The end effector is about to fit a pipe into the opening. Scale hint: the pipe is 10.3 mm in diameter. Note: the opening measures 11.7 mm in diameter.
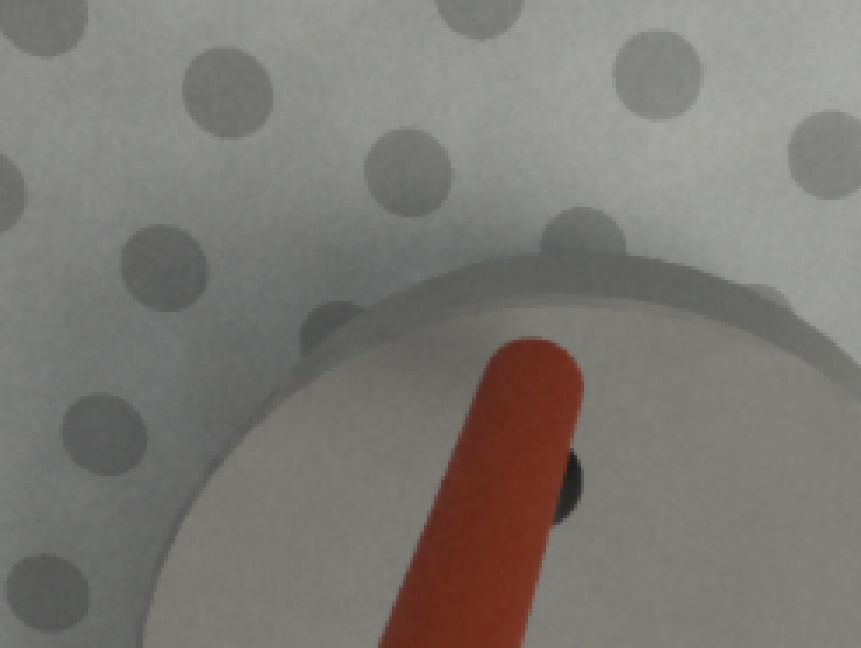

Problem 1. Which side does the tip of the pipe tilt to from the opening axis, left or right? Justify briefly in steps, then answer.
Tip at (533, 385)
50 mm back along its center line: (465, 601)
If it were straight, that would be at (487, 528)
The difference has a component of 26.5 px left
At about 12.78 px/mm, that's 26.5 / 12.78 = 2.1 mm
Its rear end leans asin(2.1 / 50) = 2° that way, so its tip points right
Answer: right

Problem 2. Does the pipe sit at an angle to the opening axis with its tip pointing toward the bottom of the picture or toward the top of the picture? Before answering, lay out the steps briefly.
Tip at (533, 385)
50 mm back along its center line: (465, 601)
If it were straight, that would be at (487, 528)
The difference has a component of 75.2 px toward the bottom of the picture
At about 12.12 px/mm, that's 75.2 / 12.12 = 6.2 mm
Its rear end leans asin(6.2 / 50) = 7° that way, so its tip points toward the top of the picture
Answer: up

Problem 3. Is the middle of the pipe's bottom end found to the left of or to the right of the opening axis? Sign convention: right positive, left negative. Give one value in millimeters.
+1.6

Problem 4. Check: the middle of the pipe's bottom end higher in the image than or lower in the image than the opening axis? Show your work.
Tip at (533, 385), opening at (529, 480)
Gap along the axis ≈ 8.7 mm
Pushed straight in, it lands at (539, 367)
Its miss has a component of 112.6 px toward the top of the picture
Scale that way ≈ 9.09 px/mm
Offset = 112.6 / 9.09 = 12.4 mm
Answer: higher

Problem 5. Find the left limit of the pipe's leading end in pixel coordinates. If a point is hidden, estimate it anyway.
(483, 385)

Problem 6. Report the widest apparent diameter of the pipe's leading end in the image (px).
102

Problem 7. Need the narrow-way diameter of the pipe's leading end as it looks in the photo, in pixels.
94

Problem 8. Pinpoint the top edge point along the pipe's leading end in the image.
(530, 337)

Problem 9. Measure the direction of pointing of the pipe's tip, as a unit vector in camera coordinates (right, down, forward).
[0.00, -0.44, 0.90]

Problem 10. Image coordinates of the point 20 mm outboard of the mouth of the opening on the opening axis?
(514, 534)

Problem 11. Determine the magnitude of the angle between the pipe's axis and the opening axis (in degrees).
8
